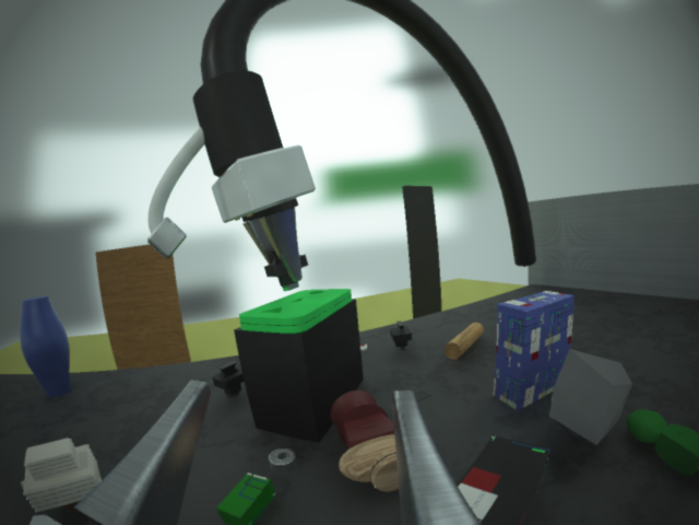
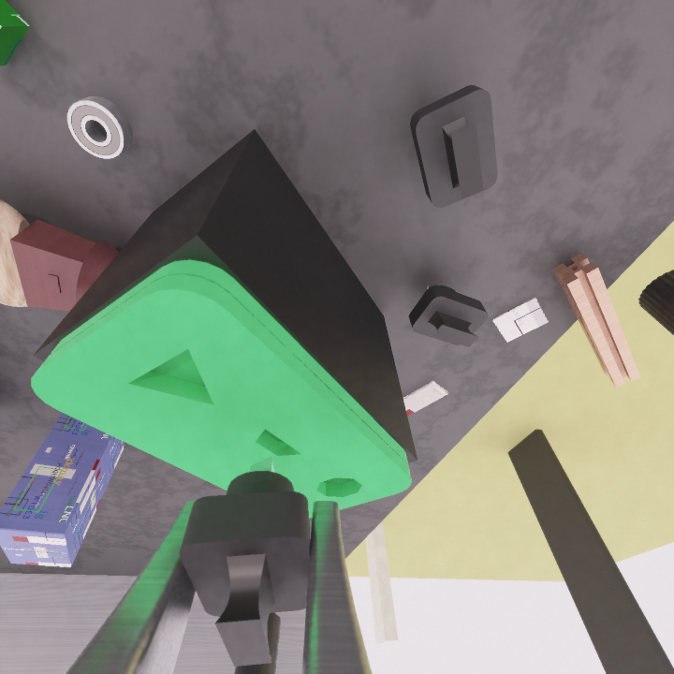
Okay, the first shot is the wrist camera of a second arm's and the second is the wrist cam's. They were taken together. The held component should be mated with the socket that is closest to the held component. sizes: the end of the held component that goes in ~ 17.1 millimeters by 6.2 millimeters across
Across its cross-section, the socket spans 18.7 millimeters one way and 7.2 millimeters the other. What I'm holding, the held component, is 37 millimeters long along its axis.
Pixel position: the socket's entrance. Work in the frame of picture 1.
x=297, y=300

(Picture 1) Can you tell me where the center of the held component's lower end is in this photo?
x=293, y=288

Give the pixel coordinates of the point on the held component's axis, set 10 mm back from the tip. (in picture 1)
x=289, y=278

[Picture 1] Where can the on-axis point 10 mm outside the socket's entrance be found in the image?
x=296, y=289

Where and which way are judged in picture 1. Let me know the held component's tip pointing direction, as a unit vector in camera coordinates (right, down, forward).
[0.26, 0.95, 0.15]

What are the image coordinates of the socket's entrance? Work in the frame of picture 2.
x=275, y=445

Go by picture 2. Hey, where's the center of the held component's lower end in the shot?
x=263, y=476

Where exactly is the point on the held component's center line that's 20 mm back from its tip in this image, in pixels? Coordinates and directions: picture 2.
x=256, y=550

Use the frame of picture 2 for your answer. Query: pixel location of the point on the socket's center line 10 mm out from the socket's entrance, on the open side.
x=272, y=476

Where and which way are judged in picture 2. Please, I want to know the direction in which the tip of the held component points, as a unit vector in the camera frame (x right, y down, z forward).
[-0.07, -0.54, 0.84]

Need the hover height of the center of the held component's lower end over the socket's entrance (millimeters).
11.6

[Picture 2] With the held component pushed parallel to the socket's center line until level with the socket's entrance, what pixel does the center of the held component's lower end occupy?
x=267, y=439

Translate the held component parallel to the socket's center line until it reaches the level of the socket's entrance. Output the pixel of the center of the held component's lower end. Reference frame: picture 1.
x=294, y=301

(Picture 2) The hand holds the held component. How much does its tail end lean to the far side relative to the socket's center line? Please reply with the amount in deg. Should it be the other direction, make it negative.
-11

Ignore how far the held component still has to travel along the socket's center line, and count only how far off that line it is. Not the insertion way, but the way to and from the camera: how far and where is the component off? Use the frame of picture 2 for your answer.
3.4 mm too close to the camera

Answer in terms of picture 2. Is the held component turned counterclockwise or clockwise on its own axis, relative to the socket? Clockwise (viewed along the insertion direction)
clockwise

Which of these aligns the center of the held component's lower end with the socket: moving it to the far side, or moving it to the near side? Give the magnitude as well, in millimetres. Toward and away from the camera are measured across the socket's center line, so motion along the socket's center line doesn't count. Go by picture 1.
3.4 mm to the far side

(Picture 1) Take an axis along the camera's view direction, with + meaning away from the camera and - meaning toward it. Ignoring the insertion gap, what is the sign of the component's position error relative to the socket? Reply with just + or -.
-
